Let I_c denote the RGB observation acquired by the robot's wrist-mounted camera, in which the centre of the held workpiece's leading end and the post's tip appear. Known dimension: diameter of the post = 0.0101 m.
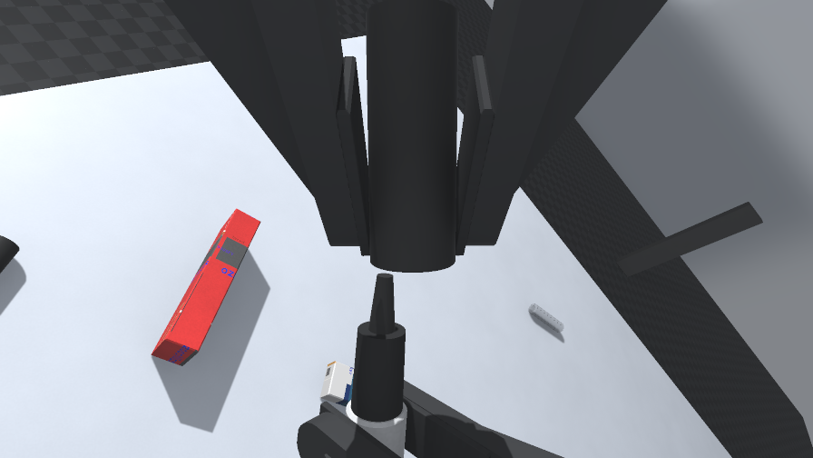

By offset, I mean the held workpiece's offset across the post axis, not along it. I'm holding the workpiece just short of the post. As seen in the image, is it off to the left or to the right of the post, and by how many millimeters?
To the right, 5 mm
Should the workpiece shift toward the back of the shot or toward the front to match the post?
Toward the back
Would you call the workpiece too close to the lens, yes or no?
Yes
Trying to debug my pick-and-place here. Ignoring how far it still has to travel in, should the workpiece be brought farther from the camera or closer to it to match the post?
Farther
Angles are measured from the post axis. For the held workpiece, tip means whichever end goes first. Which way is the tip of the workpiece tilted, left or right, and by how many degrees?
Right, 4.2 degrees
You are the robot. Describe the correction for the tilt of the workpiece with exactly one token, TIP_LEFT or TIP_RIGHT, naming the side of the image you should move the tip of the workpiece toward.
TIP_LEFT
